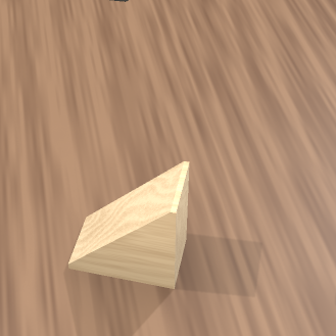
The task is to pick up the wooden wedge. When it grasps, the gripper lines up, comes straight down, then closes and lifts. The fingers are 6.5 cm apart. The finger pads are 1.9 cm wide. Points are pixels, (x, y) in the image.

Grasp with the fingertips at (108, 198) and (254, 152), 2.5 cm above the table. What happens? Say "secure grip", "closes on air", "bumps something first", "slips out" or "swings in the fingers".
slips out
